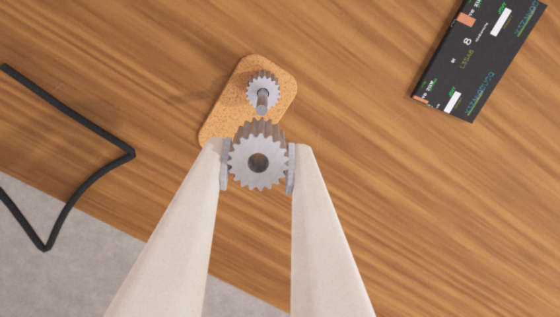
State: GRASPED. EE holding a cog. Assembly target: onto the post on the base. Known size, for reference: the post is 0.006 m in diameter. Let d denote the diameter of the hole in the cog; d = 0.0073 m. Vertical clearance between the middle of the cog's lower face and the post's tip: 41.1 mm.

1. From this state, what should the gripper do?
Tilt the cog's tail end 4 deg further from the camera, pivoting on its leading end. Shift the cog 1.3 mm nearer to the camera. Then slide it straight on.
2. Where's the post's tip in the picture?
[261, 110]
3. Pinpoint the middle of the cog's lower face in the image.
[260, 142]
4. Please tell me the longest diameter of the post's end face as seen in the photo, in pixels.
12
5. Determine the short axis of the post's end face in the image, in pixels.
11
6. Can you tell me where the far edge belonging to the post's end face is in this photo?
[261, 116]
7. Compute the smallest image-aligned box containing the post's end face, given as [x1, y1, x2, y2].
[255, 104, 267, 116]
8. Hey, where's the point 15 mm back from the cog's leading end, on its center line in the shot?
[258, 154]
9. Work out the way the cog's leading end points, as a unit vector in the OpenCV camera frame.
[-0.03, -0.33, 0.94]
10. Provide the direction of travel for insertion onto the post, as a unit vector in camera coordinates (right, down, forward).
[-0.03, -0.39, 0.92]
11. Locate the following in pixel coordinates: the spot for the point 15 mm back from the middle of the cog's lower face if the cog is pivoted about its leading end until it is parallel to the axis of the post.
[258, 157]
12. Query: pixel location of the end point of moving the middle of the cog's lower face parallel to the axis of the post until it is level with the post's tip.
[262, 112]
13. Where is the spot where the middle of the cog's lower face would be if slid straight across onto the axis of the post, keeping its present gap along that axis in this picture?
[259, 139]
